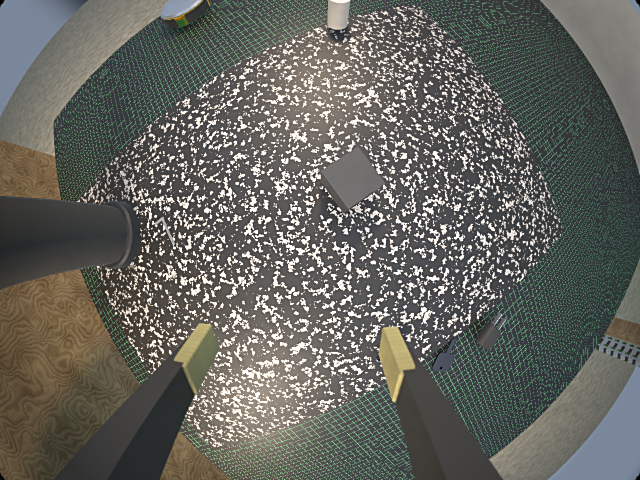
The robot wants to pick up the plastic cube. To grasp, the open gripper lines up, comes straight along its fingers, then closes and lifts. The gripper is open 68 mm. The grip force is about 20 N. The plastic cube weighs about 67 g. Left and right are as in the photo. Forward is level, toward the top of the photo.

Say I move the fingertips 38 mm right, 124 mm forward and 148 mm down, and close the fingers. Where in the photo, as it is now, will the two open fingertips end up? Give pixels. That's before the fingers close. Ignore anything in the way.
(314, 156) and (380, 157)

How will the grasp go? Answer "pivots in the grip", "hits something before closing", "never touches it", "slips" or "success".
slips

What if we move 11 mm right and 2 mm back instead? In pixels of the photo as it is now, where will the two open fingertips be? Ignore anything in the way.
(240, 344) and (405, 343)

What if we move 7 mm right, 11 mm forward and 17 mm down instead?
(242, 305) and (388, 304)

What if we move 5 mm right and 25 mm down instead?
(243, 320) and (378, 321)

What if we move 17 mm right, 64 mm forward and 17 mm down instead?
(261, 189) and (408, 189)
